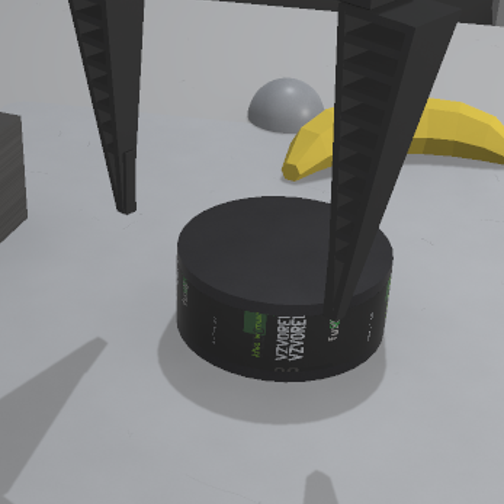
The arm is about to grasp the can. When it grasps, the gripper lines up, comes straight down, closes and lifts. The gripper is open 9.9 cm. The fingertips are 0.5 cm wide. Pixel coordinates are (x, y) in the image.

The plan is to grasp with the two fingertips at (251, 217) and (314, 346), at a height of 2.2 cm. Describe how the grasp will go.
It's held firmly, and lifts cleanly.
